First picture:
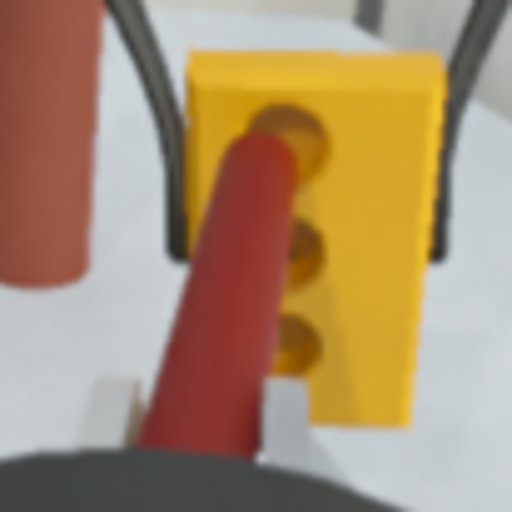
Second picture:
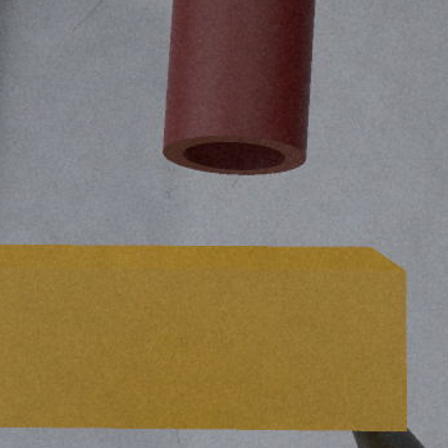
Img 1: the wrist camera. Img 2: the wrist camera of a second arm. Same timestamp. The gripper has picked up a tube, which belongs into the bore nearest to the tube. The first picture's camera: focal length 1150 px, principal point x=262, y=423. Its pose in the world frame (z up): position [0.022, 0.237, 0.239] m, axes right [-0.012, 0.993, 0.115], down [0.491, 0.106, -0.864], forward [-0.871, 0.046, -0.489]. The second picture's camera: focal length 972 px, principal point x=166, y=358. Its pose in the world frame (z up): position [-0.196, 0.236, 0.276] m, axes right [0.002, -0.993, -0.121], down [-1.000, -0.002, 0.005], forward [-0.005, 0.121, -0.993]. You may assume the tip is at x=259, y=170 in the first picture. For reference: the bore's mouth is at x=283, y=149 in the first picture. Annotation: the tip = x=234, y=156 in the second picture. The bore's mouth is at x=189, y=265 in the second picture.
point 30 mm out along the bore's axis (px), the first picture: x=283, y=214
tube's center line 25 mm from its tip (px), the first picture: x=246, y=228
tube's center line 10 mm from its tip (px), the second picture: x=240, y=58
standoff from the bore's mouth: 1.10 cm
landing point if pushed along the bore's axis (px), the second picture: x=233, y=266
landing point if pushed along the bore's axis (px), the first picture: x=260, y=149

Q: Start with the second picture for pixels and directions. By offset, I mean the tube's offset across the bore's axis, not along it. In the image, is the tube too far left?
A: No

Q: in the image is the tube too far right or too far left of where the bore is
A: too far right

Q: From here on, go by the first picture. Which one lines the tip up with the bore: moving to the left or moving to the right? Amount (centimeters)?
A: 0.44 cm right

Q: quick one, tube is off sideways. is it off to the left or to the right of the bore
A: to the left
